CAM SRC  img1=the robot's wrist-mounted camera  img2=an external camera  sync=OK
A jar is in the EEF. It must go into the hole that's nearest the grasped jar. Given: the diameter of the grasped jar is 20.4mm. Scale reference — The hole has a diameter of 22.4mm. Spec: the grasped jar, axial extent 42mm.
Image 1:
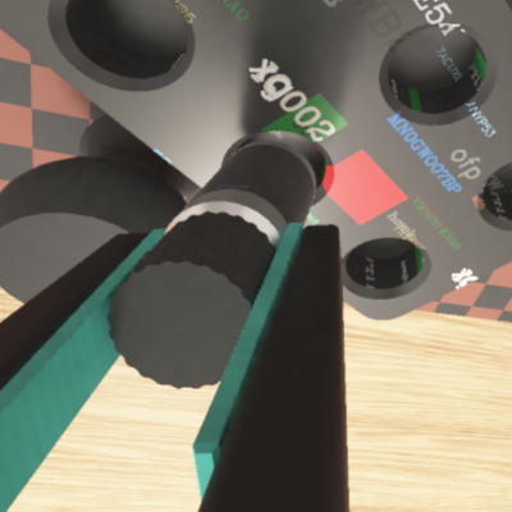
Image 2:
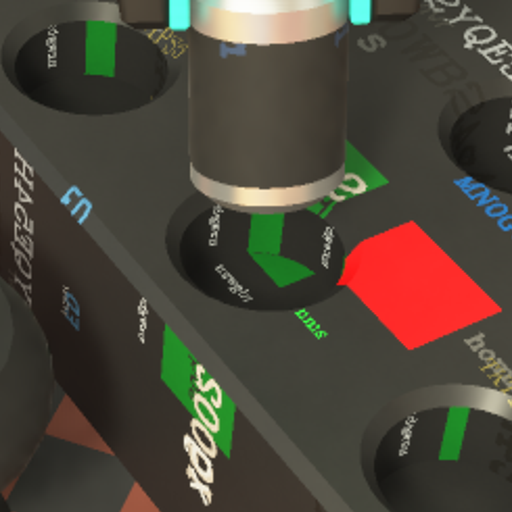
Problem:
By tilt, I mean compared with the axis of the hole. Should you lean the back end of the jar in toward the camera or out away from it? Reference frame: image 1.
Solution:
away
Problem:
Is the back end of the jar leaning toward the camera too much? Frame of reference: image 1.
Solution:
Yes
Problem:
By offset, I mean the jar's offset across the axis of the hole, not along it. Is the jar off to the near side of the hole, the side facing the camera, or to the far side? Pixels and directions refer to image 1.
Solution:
near
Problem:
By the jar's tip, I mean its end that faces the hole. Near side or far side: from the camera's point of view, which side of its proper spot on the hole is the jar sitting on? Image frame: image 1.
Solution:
Near side
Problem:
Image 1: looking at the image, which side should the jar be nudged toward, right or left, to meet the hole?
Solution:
right
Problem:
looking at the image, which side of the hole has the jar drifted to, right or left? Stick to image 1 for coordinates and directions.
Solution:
left
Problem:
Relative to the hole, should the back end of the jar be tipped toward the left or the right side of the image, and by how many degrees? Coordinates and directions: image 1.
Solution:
Toward the right side, 9 degrees
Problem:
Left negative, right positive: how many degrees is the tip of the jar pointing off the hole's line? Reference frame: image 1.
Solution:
9°
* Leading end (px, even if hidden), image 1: [271, 180]
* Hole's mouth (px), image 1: [278, 173]
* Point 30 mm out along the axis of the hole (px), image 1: [253, 289]
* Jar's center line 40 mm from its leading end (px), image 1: [189, 316]
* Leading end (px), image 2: [267, 187]
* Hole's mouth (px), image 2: [263, 242]
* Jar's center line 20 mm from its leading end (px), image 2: [267, 44]
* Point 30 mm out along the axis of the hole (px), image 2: [284, 63]
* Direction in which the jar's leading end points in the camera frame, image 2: [0.04, 0.84, 0.53]
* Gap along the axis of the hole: 6.3 mm
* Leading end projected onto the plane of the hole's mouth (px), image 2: [263, 222]
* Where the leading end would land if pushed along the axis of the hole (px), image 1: [276, 161]
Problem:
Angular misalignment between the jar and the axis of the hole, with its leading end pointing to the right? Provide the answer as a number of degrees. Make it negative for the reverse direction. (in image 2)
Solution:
6
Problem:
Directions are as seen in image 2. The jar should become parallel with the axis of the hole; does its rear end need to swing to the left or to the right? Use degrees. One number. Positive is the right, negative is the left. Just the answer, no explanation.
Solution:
6
